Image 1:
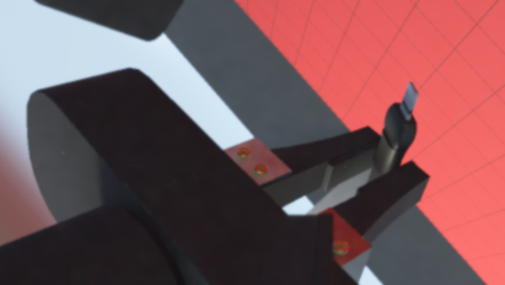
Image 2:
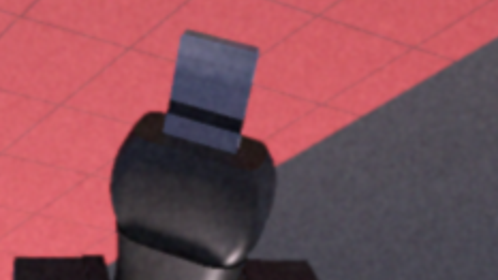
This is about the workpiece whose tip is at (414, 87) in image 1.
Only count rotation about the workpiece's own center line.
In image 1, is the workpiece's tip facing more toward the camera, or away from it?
toward
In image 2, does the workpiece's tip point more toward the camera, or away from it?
toward
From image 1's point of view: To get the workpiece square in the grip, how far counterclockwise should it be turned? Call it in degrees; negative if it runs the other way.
29
